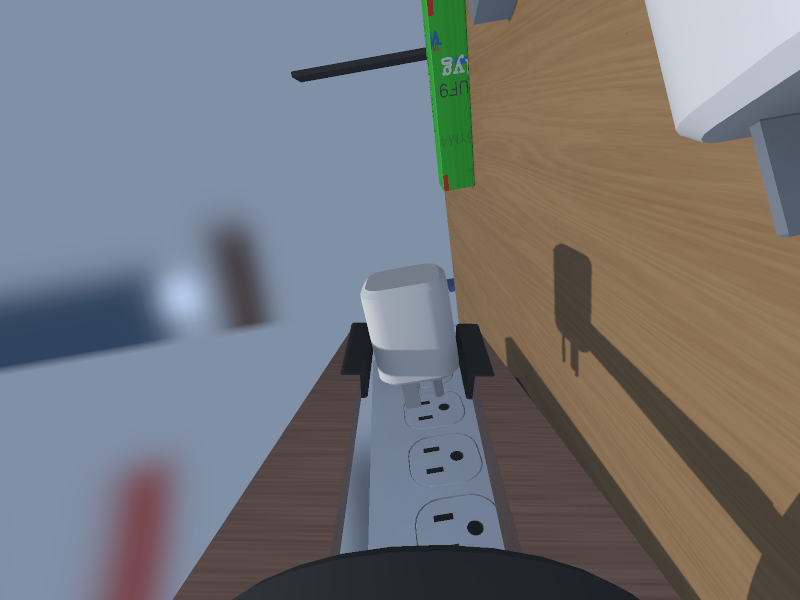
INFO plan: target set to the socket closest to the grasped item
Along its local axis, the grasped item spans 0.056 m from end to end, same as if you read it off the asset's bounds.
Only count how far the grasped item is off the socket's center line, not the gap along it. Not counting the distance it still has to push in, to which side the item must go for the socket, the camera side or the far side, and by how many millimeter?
To the camera side, 3 mm.
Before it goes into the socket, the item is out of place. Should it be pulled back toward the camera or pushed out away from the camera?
Pulled back
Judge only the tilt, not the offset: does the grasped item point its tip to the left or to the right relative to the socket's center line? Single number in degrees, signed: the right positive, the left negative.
1
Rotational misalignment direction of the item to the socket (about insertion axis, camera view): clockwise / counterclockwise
clockwise
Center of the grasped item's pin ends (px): [425, 396]
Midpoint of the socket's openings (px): [444, 457]
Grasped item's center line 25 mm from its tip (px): [415, 346]
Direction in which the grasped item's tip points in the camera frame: [0.19, 0.92, 0.36]
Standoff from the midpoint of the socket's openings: 33 mm
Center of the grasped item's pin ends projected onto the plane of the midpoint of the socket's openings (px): [435, 454]
